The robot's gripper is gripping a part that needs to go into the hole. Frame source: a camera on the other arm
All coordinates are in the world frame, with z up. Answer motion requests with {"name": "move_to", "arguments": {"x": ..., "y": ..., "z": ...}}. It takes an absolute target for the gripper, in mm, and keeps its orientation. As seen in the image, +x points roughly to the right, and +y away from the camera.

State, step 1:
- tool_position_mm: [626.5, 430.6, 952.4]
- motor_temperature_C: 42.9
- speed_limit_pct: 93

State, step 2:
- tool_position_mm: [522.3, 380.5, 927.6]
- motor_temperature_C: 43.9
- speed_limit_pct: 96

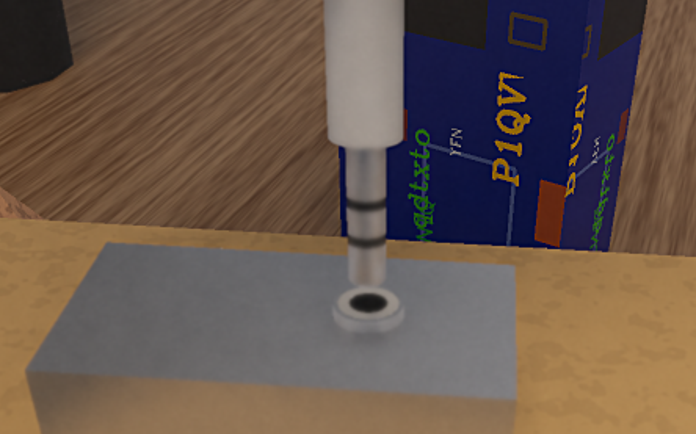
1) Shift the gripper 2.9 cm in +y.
{"name": "move_to", "arguments": {"x": 522.3, "y": 409.5, "z": 927.6}}

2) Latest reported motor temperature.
43.9 C

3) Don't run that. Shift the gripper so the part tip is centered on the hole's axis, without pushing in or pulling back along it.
{"name": "move_to", "arguments": {"x": 521.5, "y": 389.0, "z": 927.6}}
